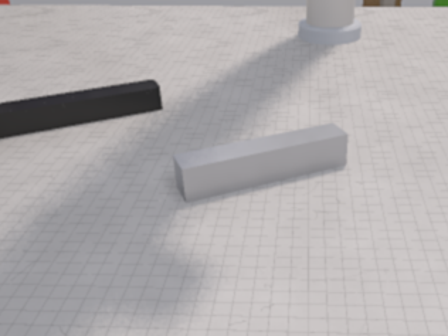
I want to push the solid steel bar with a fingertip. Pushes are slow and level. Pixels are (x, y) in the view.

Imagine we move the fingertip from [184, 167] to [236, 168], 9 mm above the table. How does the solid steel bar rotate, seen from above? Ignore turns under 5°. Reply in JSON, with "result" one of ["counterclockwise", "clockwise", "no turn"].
{"result": "counterclockwise"}
